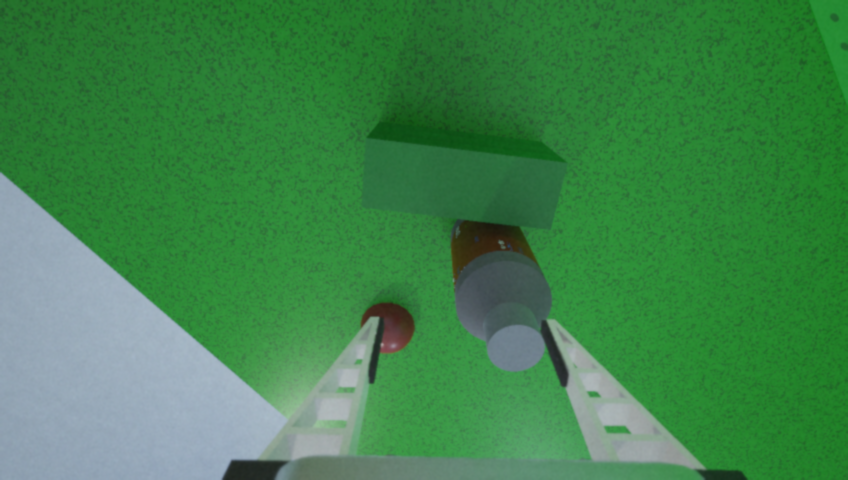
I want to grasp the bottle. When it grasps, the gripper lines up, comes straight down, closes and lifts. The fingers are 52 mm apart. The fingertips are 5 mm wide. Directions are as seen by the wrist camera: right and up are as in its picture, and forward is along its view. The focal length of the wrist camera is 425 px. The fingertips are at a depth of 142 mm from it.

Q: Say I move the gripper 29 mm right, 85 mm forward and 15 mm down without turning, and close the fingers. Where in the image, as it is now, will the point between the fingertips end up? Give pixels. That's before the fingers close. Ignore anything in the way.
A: (502, 320)

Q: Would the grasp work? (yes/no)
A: yes

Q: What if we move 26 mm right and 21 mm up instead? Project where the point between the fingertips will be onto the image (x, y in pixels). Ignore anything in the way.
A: (541, 262)

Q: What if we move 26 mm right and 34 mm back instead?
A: (574, 350)

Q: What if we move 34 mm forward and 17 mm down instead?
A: (454, 349)

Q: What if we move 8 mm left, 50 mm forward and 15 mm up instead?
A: (435, 268)

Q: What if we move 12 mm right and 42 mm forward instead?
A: (481, 304)

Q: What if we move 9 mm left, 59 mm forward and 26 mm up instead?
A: (432, 244)

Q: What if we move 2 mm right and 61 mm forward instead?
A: (454, 298)

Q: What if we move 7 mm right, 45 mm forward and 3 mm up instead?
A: (468, 297)
